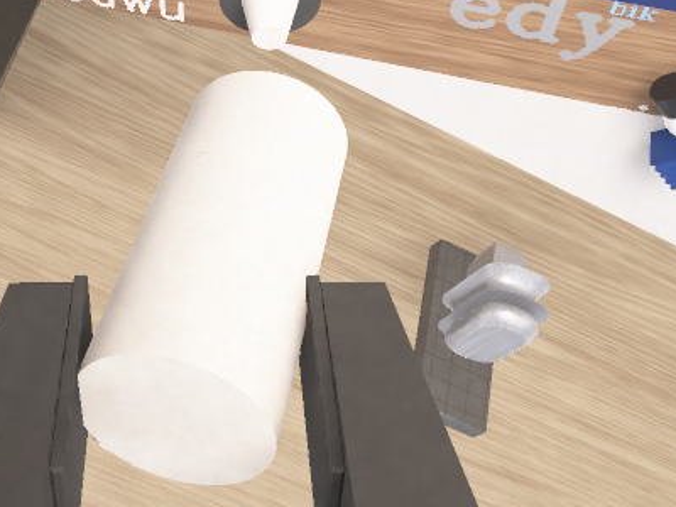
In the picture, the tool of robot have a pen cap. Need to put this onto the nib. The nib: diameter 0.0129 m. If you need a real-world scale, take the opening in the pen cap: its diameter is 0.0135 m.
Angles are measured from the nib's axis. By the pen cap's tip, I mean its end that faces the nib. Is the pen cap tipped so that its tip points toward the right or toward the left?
Its tip points toward the right.
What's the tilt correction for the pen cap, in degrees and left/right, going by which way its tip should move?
11° left
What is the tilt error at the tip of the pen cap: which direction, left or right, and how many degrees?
Right, 11°
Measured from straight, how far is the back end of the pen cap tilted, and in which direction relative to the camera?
12°, toward the camera
